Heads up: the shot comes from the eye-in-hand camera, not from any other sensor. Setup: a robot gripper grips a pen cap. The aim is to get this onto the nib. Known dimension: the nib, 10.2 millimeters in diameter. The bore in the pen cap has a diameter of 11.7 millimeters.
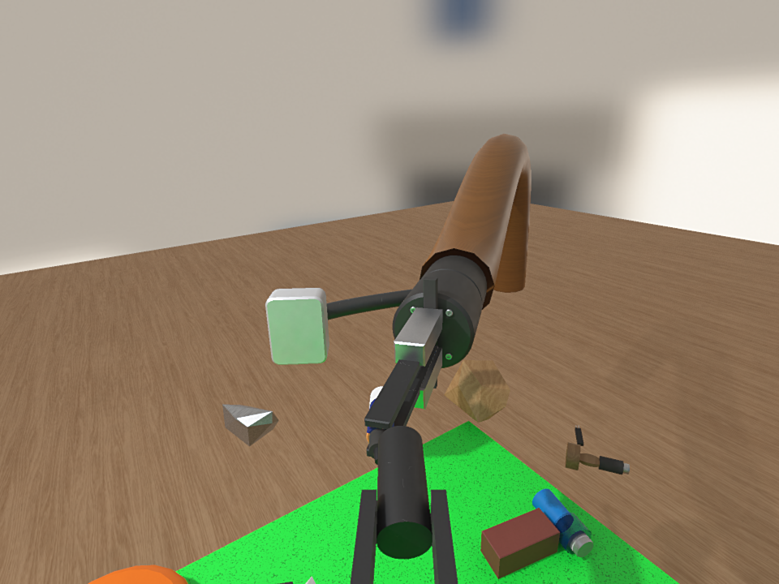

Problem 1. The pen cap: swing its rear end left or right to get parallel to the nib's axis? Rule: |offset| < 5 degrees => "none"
none
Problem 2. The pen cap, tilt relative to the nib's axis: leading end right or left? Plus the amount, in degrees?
left, 2 degrees
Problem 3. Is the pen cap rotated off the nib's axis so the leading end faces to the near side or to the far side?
near side
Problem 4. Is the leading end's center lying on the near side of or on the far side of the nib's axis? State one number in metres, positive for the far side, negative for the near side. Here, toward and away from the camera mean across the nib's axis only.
-0.034
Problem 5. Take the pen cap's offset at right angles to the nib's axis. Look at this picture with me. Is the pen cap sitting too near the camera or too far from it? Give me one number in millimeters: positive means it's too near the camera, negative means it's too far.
+34 mm
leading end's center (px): [400, 442]
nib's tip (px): [378, 462]
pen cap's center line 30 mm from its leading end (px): [403, 520]
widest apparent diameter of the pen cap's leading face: 44 px
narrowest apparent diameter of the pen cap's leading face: 33 px
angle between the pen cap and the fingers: 7 degrees
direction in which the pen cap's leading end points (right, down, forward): [-0.03, -0.42, 0.91]
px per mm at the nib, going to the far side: 1.9
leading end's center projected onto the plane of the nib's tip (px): [400, 395]
